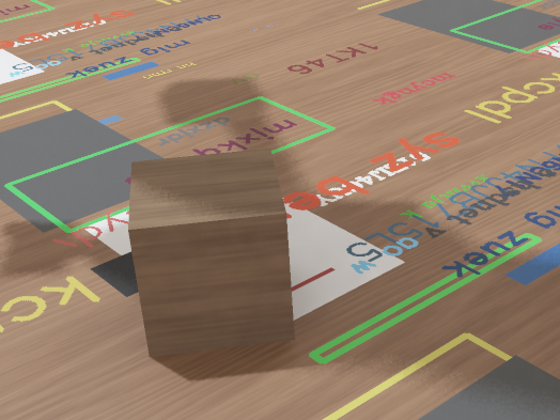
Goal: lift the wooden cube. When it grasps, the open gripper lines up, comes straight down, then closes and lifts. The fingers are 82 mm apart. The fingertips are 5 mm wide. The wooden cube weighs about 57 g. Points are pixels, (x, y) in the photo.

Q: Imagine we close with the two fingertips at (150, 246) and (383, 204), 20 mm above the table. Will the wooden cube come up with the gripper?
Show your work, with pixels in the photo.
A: Way in: a finger hits the wooden cube at (136, 182).
Answer: No.
